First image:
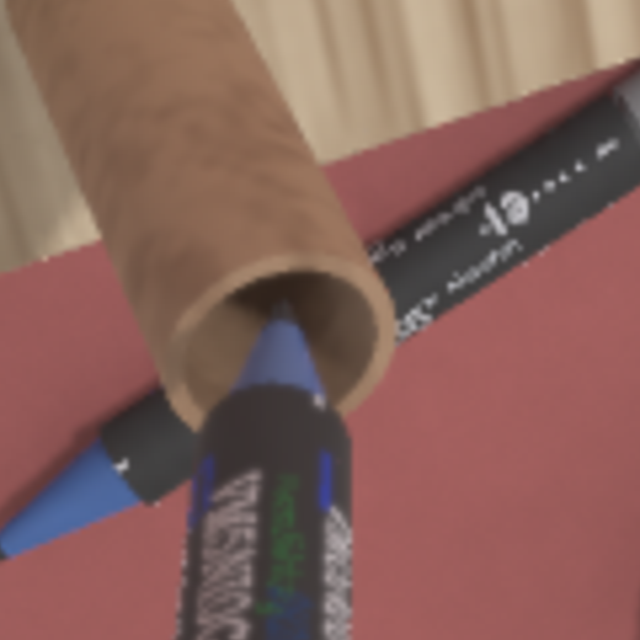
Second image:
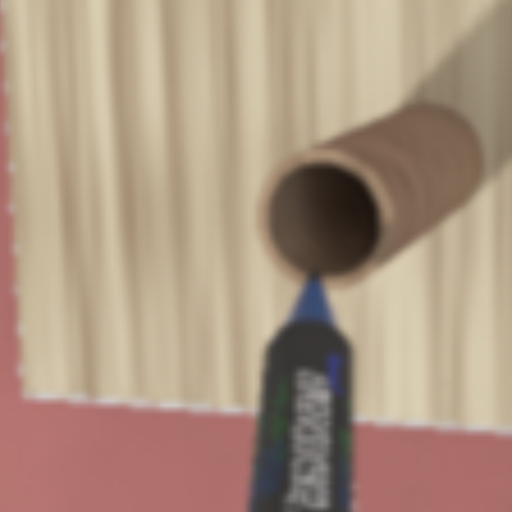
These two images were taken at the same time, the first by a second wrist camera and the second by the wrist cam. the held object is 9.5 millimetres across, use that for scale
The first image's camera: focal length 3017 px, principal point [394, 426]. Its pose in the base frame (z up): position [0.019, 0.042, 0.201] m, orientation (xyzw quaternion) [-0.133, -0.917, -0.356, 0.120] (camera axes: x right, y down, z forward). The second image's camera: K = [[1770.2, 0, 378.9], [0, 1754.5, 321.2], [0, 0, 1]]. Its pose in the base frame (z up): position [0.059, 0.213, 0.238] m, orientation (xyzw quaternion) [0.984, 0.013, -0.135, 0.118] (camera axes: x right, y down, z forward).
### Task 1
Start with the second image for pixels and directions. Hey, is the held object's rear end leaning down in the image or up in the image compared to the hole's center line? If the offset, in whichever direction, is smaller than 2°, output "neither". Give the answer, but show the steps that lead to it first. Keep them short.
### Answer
Leading end at [314, 272]
30 mm back along its center line: [306, 410]
If it were straight, that would be at [221, 334]
The difference has a component of 75.6 px down in the image
At about 9.77 px/mm, that's 75.6 / 9.77 = 7.7 mm
Its rear end leans asin(7.7 / 30) = 15° that way, so its leading end points up in the image
Final answer: down
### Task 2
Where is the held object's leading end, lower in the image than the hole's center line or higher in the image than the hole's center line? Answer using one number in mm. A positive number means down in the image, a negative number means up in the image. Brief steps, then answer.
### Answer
Leading end at [314, 272], hole at [323, 220]
Gap along the axis ≈ 2.2 mm
Pushed straight in, it lands at [320, 268]
Its miss has a component of 48.5 px down in the image
Scale that way ≈ 8.54 px/mm
Offset = 48.5 / 8.54 = 5.7 mm
Final answer: 5.7
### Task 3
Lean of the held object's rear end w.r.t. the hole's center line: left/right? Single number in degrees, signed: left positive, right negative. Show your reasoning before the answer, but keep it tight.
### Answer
Leading end at [314, 272]
30 mm back along its center line: [306, 410]
If it were straight, that would be at [221, 334]
The difference has a component of 77.0 px right
At about 9.69 px/mm, that's 77.0 / 9.69 = 7.9 mm
Its rear end leans asin(7.9 / 30) = 15° that way, so its leading end points left
Final answer: -15
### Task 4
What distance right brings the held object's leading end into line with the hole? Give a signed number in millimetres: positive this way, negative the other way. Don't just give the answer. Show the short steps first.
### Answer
Leading end at [314, 272], hole at [323, 220]
Gap along the axis ≈ 2.2 mm
Pushed straight in, it lands at [320, 268]
Its miss has a component of 4.1 px left
Scale that way ≈ 8.39 px/mm
Offset = 4.1 / 8.39 = 0.5 mm
Final answer: 0.5
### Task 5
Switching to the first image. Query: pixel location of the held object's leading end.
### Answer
[282, 307]
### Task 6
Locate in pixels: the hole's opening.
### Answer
[281, 352]
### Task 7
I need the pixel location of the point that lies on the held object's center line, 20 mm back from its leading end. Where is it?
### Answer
[273, 454]
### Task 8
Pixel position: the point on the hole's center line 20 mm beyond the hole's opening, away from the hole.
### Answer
[372, 543]
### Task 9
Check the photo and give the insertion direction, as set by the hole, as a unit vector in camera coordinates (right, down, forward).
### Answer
[-0.31, -0.62, 0.72]
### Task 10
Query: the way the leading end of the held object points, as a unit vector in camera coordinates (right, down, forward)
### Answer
[-0.01, -0.48, 0.88]
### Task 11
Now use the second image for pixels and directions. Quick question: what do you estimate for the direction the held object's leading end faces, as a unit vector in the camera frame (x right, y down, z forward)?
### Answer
[-0.01, -0.48, 0.88]
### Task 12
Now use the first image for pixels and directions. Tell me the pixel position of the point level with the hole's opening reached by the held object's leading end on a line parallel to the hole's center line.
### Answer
[273, 287]
